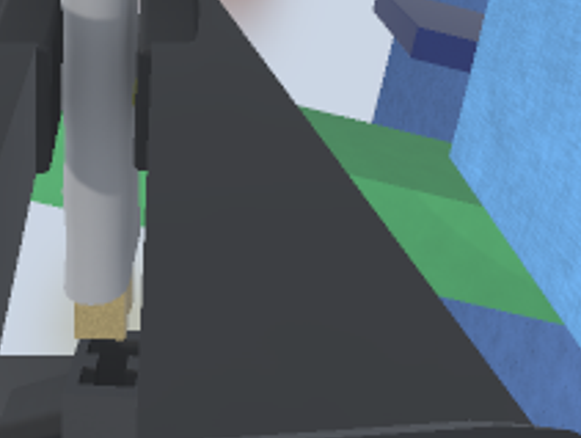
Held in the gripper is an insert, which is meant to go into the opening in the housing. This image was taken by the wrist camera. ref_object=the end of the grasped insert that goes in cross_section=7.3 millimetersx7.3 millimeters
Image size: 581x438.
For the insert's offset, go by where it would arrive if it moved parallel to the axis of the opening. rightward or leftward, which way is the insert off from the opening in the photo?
leftward
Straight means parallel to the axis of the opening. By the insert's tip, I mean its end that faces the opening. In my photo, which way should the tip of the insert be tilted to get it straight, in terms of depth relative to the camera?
Away from the camera
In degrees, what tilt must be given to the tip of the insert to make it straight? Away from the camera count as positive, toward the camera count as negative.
+3°
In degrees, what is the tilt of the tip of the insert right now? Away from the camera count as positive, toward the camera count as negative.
-3°
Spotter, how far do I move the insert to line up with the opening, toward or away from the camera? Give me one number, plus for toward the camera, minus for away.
+1.8 mm
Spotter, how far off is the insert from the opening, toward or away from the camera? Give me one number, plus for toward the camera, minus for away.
-1.8 mm
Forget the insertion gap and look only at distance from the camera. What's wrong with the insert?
Too far from the camera.
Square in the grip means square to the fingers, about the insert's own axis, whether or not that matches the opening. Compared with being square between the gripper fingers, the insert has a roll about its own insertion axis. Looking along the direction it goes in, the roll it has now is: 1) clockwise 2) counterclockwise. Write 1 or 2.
1
